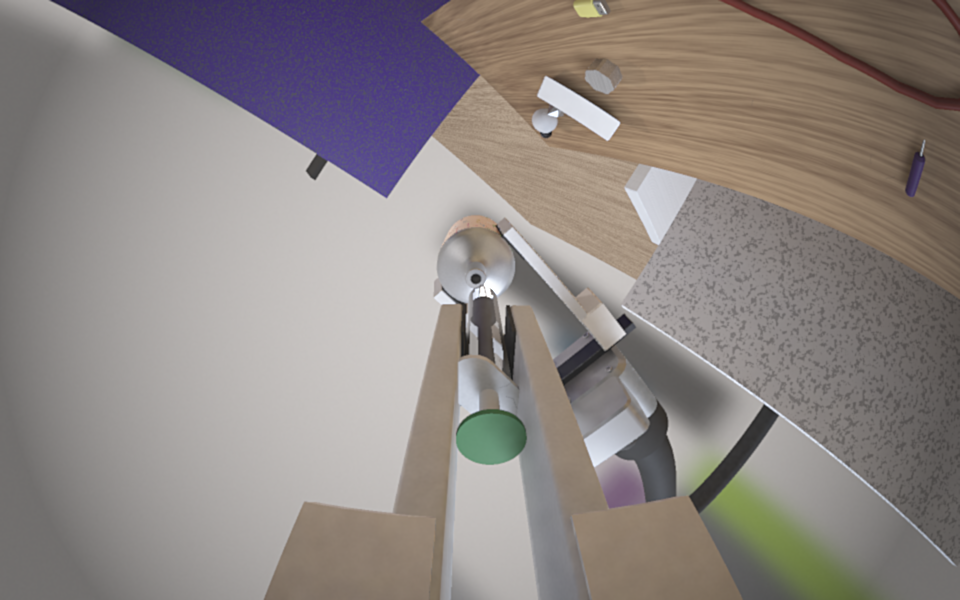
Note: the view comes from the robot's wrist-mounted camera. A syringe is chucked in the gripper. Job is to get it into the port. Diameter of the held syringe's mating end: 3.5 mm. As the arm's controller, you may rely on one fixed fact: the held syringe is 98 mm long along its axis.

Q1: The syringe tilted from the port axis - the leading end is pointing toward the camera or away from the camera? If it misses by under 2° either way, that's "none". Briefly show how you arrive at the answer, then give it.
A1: If it were straight, the syringe would be seen about 18° from end-on
It's seen about 18° from end-on
Its back end leans 18 - 18 = 0°
=> none

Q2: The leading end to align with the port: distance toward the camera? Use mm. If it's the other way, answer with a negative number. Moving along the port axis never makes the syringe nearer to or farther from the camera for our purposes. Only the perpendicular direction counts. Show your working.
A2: Leading end at (482, 287), port at (475, 278)
Gap along the axis ≈ 8.0 mm
Pushed straight in, it lands at (481, 281)
Its miss has a component of 3.2 px away from the camera
Scale that way ≈ 2.06 px/mm
Offset = 3.2 / 2.06 = 1.6 mm
=> +1.6
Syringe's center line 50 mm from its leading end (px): (485, 336)
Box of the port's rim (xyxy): [470, 273, 481, 284]
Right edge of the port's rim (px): (481, 278)
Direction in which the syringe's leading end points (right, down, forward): [-0.01, -0.34, 0.94]
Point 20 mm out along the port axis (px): (476, 292)
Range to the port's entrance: 16.4 cm
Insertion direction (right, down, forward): [-0.01, -0.34, 0.94]
